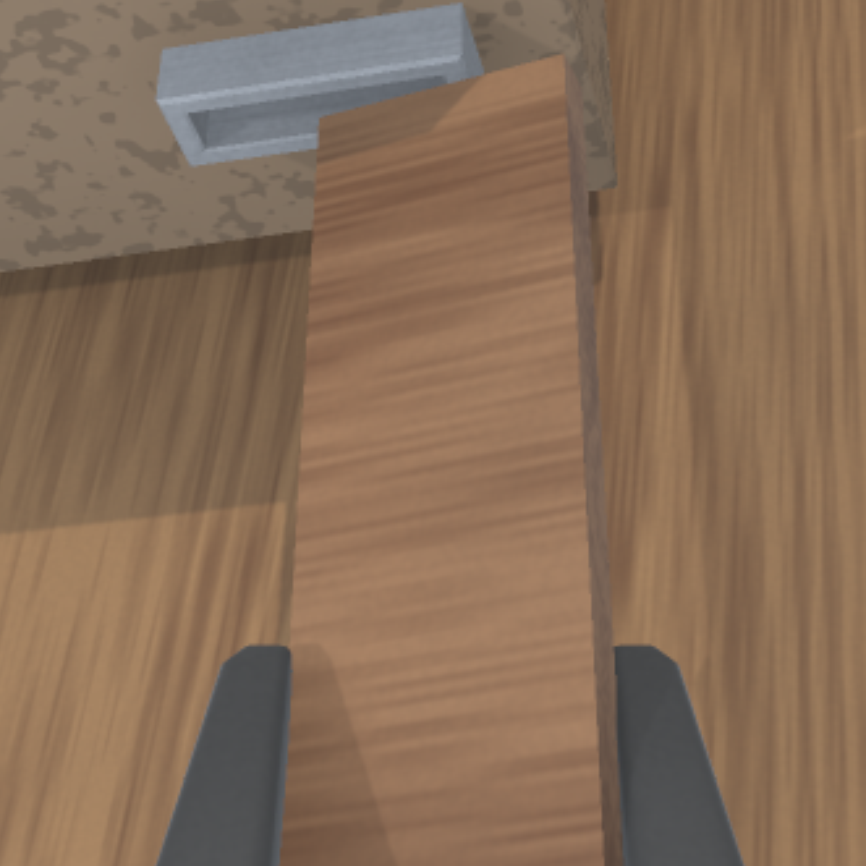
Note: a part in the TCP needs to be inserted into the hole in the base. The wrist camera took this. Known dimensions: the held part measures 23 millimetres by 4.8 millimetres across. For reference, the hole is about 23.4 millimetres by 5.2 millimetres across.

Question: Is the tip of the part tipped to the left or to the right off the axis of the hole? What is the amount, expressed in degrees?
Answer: 0°
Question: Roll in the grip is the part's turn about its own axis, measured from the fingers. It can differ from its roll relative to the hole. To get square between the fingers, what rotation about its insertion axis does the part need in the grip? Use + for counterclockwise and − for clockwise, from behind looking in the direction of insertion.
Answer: -22°
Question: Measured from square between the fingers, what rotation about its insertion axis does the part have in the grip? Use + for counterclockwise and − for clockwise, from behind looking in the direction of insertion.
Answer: 22°
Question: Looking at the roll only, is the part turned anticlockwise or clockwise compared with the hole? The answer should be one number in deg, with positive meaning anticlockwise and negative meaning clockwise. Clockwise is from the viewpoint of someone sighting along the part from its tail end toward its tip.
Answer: +9
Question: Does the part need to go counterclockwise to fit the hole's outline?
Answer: No
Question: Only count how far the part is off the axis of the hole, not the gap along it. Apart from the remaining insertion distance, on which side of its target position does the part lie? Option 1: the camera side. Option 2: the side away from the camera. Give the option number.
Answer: 1
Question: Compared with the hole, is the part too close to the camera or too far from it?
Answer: Too close
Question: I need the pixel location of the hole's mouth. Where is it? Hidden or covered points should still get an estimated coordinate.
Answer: (321, 115)
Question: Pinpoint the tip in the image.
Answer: (449, 101)
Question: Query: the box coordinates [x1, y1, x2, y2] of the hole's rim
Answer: [187, 77, 455, 151]
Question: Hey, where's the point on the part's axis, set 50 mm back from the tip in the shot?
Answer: (449, 630)
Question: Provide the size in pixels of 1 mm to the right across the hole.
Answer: 11.2
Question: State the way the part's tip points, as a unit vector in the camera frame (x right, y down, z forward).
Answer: [0.00, -0.76, 0.65]
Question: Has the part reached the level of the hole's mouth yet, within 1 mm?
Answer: Yes
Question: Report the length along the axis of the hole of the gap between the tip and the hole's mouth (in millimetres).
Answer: 0.4 mm
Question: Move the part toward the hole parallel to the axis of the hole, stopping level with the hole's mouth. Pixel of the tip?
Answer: (449, 97)
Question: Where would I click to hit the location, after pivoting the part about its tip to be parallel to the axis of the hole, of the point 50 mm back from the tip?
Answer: (449, 630)
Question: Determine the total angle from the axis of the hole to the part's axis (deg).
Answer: 0°
